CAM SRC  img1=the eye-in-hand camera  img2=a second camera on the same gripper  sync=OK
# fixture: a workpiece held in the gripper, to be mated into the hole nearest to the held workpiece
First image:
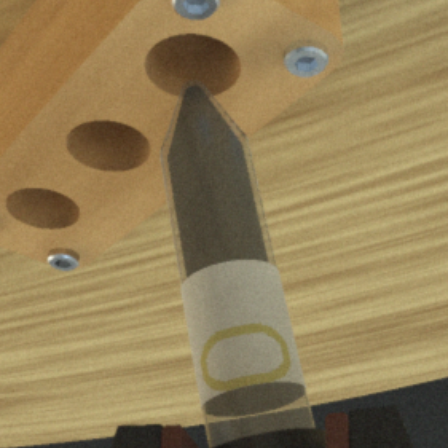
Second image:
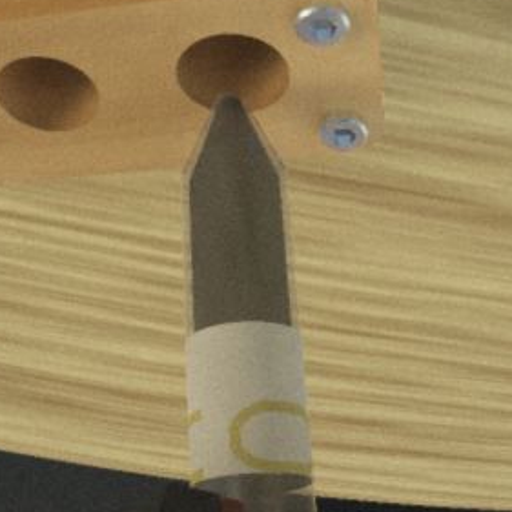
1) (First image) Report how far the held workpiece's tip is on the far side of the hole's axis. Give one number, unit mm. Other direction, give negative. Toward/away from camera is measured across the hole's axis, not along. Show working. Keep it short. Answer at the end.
The first image: leading end at (192, 86), hole at (192, 67)
The second image: leading end at (229, 97), hole at (232, 75)
Let g be the gap along the axis, d the offset away from the first image's camera, and s the offset to the right in the first image
s ≈ 0.1 mm
In the first image it looks 2.7 mm out along the axis: 0.74 g + 0.67 d = 2.7
In the second image it looks -0.2 mm across the axis (right is positive): -0.68 d + 0.74 s = -0.2
Solving: g = 3.3 mm, d = 0.4 mm
So: 0.4
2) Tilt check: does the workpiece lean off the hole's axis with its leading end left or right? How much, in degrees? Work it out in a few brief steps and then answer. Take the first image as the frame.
Leading end at (192, 86)
30 mm back along its center line: (228, 275)
If it were straight, that would be at (183, 272)
The difference has a component of 45.9 px right
At about 8.13 px/mm, that's 45.9 / 8.13 = 5.6 mm
Its back end leans asin(5.6 / 30) = 11° that way, so its leading end points left
So: 11° left
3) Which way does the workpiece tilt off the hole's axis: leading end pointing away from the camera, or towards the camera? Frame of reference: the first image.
towards
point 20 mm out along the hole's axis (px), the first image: (186, 181)
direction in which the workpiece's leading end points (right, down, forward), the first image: [-0.20, -0.75, 0.63]
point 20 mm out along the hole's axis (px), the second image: (222, 206)
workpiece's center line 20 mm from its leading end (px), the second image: (238, 248)
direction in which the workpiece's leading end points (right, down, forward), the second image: [-0.07, -0.83, 0.56]
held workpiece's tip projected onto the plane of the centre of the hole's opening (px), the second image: (231, 77)
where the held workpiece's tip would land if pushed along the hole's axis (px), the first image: (193, 69)
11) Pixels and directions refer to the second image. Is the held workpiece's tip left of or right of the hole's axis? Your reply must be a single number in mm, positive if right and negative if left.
-0.2
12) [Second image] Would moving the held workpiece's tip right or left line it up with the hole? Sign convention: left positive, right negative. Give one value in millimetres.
-0.2
